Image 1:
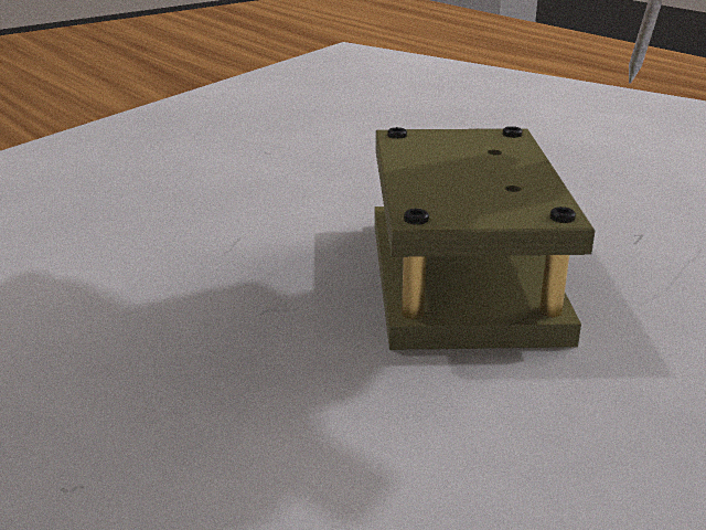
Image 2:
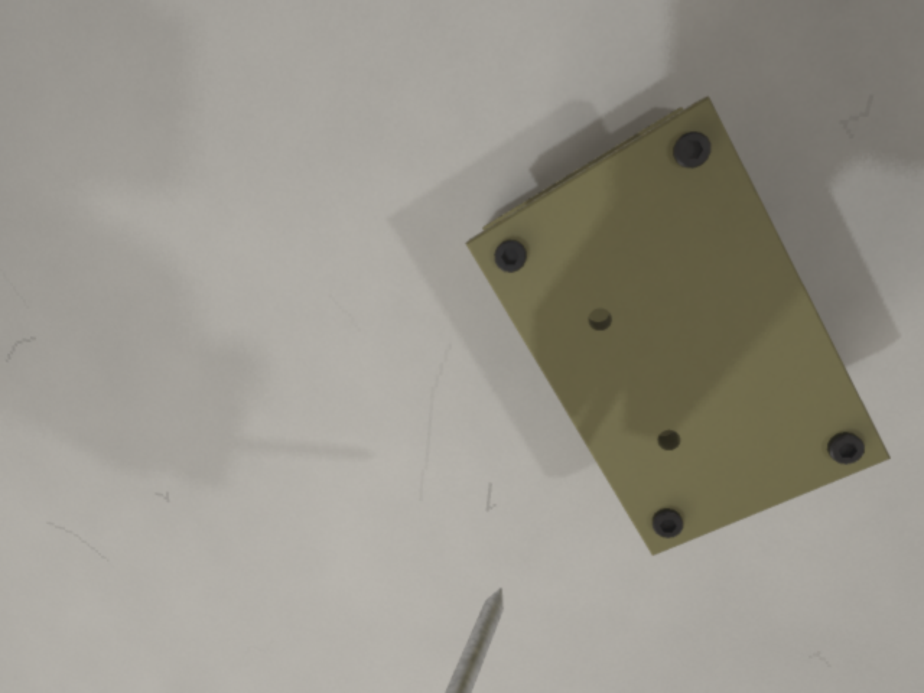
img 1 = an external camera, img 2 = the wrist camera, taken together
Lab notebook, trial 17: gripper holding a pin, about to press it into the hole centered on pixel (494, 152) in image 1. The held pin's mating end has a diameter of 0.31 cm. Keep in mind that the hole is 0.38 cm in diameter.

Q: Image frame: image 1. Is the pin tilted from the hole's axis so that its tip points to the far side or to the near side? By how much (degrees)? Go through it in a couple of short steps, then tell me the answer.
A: Tip at x=629, y=83
10 mm back along its center line: x=641, y=44
If it were straight, that would be at x=635, y=42
The difference has a component of 0.7 px to the near side
At about 0.93 px/mm, that's 0.7 / 0.93 = 0.8 mm
Its rear end leans asin(0.8 / 10) = 5° that way, so its tip points to the far side
Answer: 5° to the far side

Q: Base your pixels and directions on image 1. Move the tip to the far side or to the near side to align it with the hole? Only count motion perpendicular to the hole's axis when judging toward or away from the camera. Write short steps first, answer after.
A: Image 1: tip at x=629, y=83, hole at x=494, y=152
Image 2: tip at x=501, y=588, hole at x=668, y=440
Let g be the gap along the axis, d the offset away from image 1's camera, and s the offset to the right in image 1
s ≈ 31.0 mm
In image 1 it looks 19.0 mm out along the axis: 0.94 g + 0.34 d - 0.03 s = 19.0
In image 2 it looks 14.6 mm out along the axis: 0.44 g + 0.89 d - 0.11 s = 14.6
Solving: g = 16.9 mm, d = 11.9 mm
Answer: near side

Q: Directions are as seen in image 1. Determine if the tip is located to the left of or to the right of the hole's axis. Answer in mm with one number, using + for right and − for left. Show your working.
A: Tip at x=629, y=83, hole at x=494, y=152
Gap along the axis ≈ 16.7 mm
Pushed straight in, it lands at x=619, y=147
Its miss has a component of 123.9 px right
Scale that way ≈ 4.0 px/mm
Offset = 123.9 / 4.0 = 31.0 mm
Answer: +31.0

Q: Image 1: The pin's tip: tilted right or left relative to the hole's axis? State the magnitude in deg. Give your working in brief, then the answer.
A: Tip at x=629, y=83
10 mm back along its center line: x=641, y=44
If it were straight, that would be at x=635, y=42
The difference has a component of 5.8 px right
At about 4.29 px/mm, that's 5.8 / 4.29 = 1.4 mm
Its rear end leans asin(1.4 / 10) = 8° that way, so its tip points left
Answer: 8° left

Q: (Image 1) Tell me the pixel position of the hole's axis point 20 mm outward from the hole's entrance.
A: x=500, y=74

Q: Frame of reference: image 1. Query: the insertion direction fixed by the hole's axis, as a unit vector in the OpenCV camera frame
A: [0.00, 0.89, 0.46]

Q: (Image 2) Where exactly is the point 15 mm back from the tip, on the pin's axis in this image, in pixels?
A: x=474, y=652

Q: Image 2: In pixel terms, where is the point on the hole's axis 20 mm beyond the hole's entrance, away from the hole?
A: x=690, y=500

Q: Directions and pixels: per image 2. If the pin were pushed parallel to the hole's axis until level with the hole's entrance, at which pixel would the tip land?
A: x=509, y=530

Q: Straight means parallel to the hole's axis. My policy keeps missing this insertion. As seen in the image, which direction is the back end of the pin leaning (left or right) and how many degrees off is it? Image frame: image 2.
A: Left, 8 degrees
